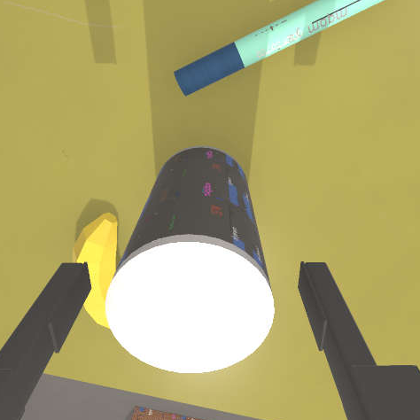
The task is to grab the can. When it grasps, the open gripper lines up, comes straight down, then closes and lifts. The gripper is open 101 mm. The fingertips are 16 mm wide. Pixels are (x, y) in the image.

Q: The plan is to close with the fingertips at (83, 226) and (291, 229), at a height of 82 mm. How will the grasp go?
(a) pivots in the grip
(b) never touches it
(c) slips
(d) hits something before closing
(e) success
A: e
